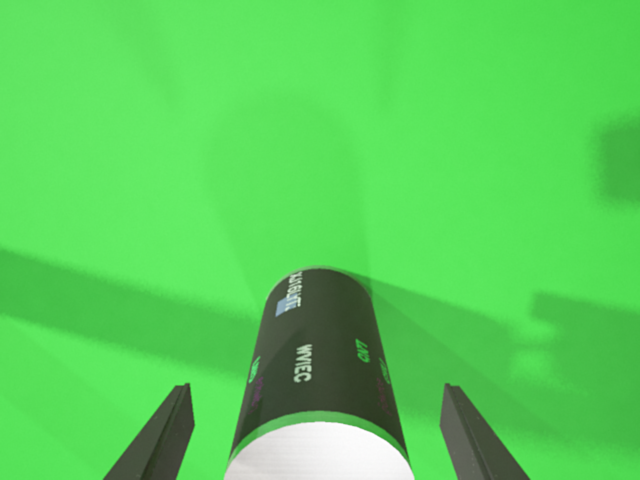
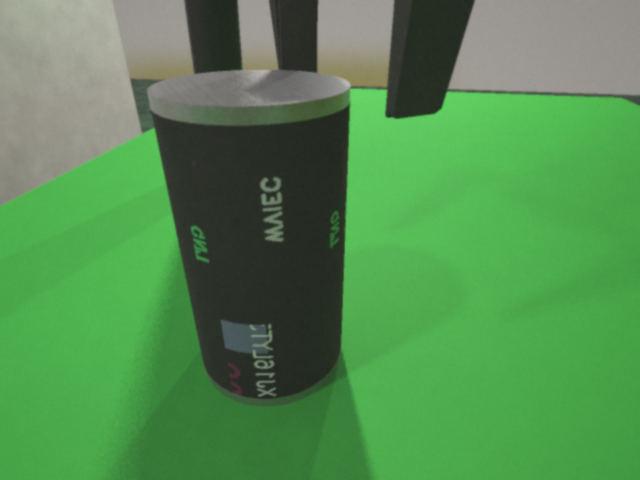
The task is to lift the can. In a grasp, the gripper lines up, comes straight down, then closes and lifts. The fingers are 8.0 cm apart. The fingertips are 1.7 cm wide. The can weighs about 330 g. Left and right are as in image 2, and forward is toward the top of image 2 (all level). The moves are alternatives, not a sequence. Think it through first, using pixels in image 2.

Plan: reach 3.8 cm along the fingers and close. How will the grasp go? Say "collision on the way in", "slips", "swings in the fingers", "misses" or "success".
Open fingertips: [302, 156] and [396, 225]
Their height above the table: 7.9 cm
Way in: clear.
The fingers overlap it by 4.3 cm from their tips.
They meet a corner or a slope.
That's too steep for friction to hold.
Answer: slips

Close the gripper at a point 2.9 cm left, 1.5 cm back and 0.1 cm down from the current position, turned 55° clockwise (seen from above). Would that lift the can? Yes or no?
Open fingertips: [175, 129] and [317, 83]
Their height above the table: 11.6 cm
Way in: clear.
The fingers overlap it by 0.6 cm from their tips.
Width at the pads: 6.5 cm
Once gripped, the pads press on it head-on.
Weight: about 330 g
Center of mass: [264, 240], 0.2 cm horizontally from the middle of where it's gripped
The pads can hold that.
Answer: Yes

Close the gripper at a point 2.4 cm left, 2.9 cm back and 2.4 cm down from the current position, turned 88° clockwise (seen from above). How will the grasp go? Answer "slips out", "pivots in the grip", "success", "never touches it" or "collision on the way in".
Open fingertips: [154, 204] and [372, 162]
Their height above the table: 9.3 cm
Way in: clear.
The fingers overlap it by 2.9 cm from their tips.
Width at the pads: 6.4 cm
Once gripped, the pads press on it about 10° from head-on.
Weight: about 330 g
Center of mass: [264, 240], 1.5 cm horizontally from the middle of where it's gripped
The pads can hold that.
Answer: success

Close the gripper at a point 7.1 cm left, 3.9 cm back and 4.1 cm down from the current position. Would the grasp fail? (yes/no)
Open fingertips: [129, 195] and [152, 306]
Their height above the table: 7.6 cm
Way in: clear.
Between the pads: nothing. They close 0.4 cm to the side of it.
Answer: yes

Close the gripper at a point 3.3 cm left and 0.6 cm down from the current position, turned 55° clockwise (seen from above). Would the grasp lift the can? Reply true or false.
Open fingertips: [180, 134] and [308, 90]
Their height above the table: 11.0 cm
Way in: a finger hits the can at [192, 101].
Answer: false

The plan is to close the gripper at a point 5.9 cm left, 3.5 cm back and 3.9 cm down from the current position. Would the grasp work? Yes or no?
Open fingertips: [161, 186] and [202, 290]
Their height above the table: 7.8 cm
Way in: clear.
The fingers overlap it by 4.4 cm from their tips.
They meet a corner or a slope.
That's too steep for friction to hold.
Answer: No
